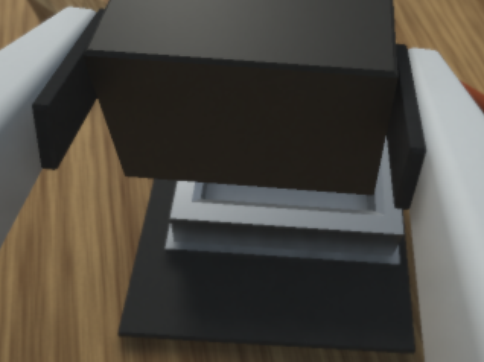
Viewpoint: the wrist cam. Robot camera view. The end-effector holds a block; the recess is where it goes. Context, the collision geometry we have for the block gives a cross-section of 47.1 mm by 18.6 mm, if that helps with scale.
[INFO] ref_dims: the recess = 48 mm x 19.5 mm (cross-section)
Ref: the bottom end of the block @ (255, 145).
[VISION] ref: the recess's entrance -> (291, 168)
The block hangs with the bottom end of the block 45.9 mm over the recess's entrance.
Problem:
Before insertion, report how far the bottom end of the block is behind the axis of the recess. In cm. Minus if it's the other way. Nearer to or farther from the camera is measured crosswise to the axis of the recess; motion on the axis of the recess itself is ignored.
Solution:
-2.0

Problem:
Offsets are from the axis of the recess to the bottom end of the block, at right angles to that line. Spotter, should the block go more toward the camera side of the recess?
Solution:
No

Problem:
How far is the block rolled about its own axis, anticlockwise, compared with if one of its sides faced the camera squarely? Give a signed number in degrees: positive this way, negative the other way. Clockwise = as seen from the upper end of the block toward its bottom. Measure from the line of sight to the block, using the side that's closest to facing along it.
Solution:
-11

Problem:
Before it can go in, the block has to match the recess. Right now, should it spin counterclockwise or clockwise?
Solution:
counterclockwise

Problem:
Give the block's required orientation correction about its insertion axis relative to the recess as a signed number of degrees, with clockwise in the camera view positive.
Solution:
-2°

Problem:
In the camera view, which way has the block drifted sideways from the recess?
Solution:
To the left

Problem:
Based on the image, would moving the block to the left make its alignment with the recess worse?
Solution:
Yes

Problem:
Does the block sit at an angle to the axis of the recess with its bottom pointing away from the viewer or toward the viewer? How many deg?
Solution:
Toward, 3°

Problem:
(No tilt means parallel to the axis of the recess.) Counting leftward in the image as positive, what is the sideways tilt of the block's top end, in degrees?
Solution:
4°

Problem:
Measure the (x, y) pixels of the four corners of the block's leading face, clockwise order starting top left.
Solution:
(154, 102), (369, 118), (369, 193), (130, 175)

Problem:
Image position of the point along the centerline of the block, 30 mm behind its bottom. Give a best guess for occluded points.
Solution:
(249, 43)

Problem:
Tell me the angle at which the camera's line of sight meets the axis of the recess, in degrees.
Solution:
28°

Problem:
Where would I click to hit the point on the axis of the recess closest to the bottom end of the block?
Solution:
(306, 69)

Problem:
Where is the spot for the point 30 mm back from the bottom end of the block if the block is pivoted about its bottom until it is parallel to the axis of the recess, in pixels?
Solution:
(261, 51)

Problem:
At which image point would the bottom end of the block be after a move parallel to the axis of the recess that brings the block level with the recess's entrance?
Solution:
(249, 237)
